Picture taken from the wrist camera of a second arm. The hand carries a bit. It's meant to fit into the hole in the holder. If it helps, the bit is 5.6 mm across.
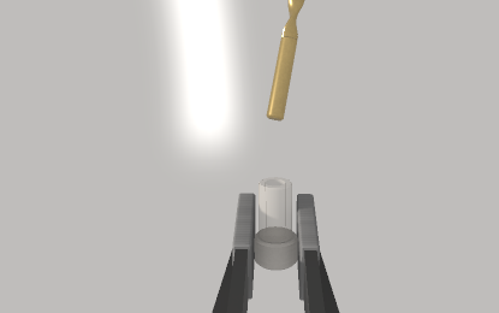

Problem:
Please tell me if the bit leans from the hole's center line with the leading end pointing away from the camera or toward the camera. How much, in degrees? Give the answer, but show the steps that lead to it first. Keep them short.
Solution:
If it were straight, the bit would be seen about 77° from end-on
It's seen about 99° from end-on
Its rear end leans 99 - 77 = 22° away from the camera, so its leading end points toward the camera
=> 22° toward
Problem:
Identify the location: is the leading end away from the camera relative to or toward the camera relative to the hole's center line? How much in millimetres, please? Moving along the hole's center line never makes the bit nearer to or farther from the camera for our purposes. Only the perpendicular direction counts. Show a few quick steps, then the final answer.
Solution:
Leading end at (274, 119), hole at (275, 182)
Gap along the axis ≈ 16.9 mm
Pushed straight in, it lands at (275, 171)
Its miss has a component of 10.9 px away from the camera
Scale that way ≈ 1.1 px/mm
Offset = 10.9 / 1.1 = 9.9 mm
=> 9.9 mm away
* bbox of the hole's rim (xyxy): [265, 179, 285, 185]
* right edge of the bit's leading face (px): (281, 120)
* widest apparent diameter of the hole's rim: 20 px
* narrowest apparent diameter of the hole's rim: 7 px
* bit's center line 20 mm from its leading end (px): (285, 59)
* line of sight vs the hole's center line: 70°
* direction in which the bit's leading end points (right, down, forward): [-0.19, 0.93, -0.32]
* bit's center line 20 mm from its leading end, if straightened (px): (274, 55)
